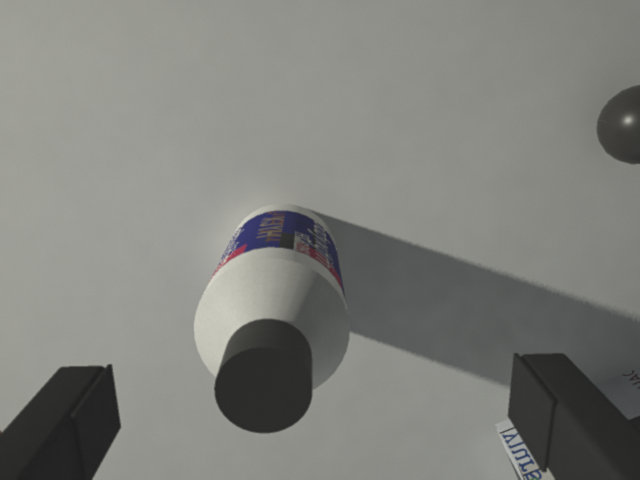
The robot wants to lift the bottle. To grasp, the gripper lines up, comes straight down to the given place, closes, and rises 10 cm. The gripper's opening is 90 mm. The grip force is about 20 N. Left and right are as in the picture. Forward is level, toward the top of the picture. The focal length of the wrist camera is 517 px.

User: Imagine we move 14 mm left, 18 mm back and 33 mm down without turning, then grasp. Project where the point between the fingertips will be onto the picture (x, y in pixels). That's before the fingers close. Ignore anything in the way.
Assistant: (265, 380)

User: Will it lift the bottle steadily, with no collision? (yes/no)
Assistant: yes

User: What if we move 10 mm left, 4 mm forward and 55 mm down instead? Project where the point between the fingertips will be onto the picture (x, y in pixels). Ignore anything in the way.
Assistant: (281, 287)

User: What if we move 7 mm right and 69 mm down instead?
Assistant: (332, 282)

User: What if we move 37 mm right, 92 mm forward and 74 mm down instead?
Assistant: (425, 4)
